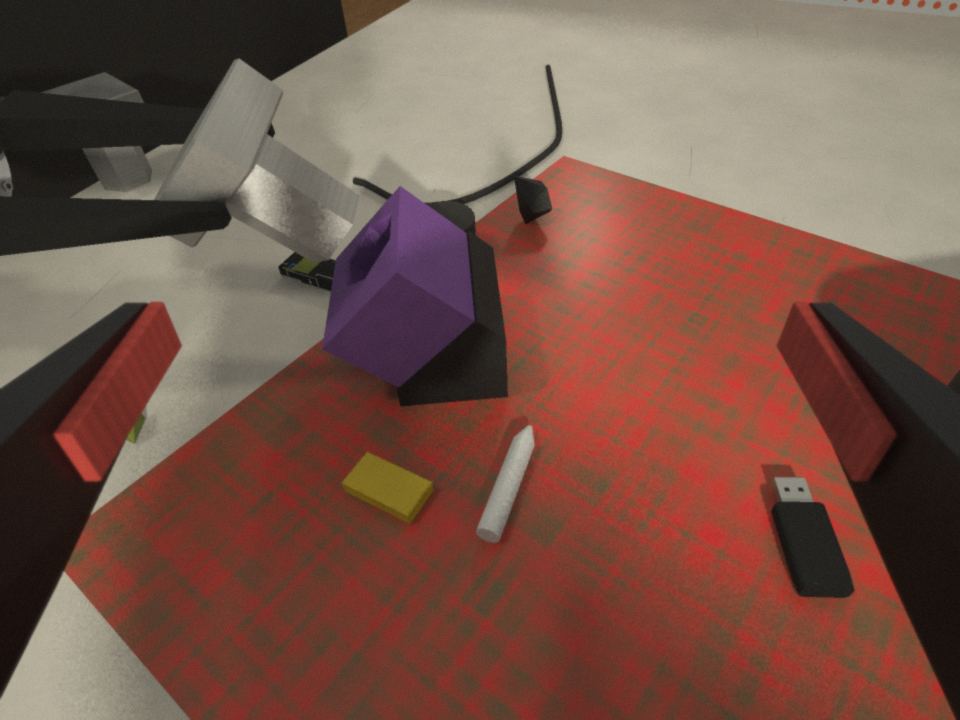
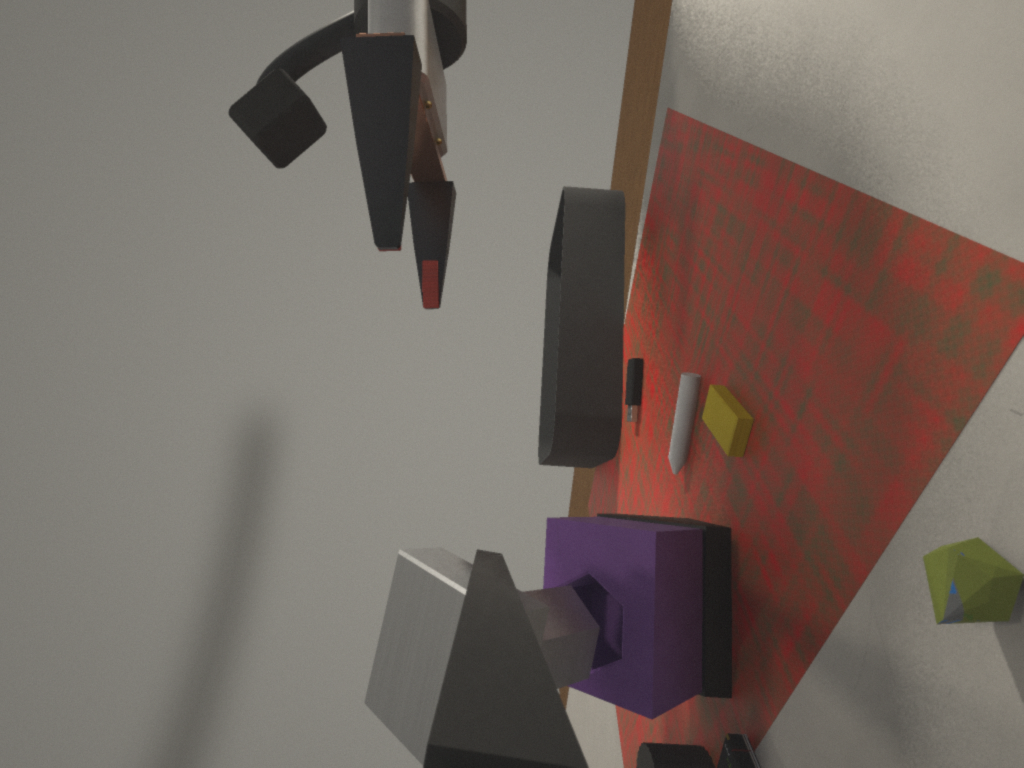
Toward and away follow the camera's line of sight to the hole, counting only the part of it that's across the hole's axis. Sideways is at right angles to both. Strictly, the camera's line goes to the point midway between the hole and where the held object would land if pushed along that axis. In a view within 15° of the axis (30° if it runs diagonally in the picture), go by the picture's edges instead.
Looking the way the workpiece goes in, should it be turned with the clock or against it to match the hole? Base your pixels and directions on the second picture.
Against it

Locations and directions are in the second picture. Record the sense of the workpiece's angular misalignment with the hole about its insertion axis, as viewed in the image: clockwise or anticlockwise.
clockwise

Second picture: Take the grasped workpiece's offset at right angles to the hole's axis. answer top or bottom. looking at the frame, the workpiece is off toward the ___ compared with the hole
bottom

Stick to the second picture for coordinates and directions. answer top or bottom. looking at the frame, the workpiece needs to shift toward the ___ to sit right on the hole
top
